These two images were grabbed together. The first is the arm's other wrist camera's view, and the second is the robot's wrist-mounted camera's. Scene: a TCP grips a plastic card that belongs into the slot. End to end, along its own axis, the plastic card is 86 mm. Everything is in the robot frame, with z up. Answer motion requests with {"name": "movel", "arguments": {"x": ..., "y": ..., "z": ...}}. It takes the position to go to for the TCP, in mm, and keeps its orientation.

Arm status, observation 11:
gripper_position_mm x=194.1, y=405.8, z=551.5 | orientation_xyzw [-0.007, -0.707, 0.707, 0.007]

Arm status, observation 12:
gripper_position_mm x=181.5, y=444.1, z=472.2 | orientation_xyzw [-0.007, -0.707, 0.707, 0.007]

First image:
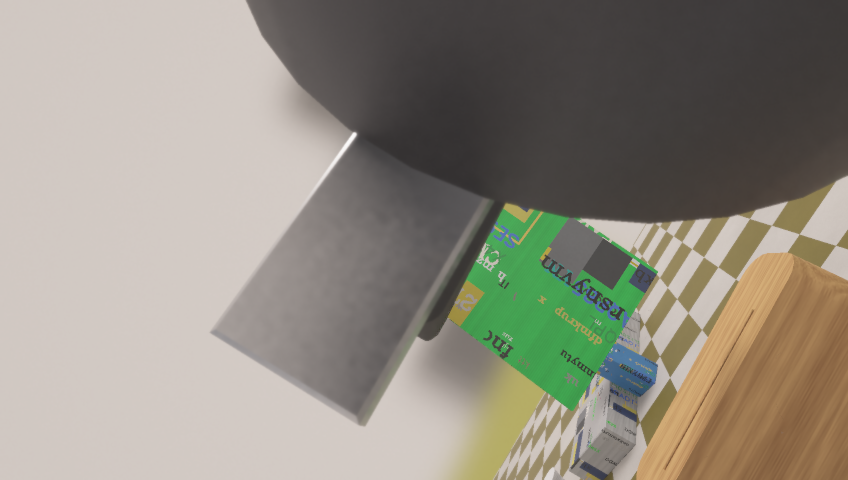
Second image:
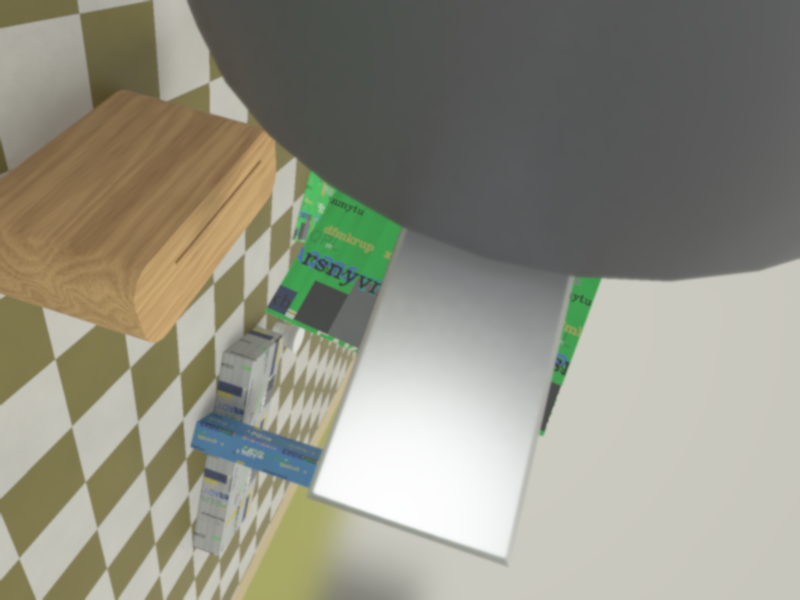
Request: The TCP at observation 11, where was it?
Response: x=194.1, y=405.8, z=551.5
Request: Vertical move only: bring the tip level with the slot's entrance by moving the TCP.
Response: {"name": "movel", "arguments": {"x": 181.5, "y": 444.1, "z": 443.0}}
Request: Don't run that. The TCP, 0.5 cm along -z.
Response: {"name": "movel", "arguments": {"x": 181.5, "y": 444.1, "z": 467.2}}
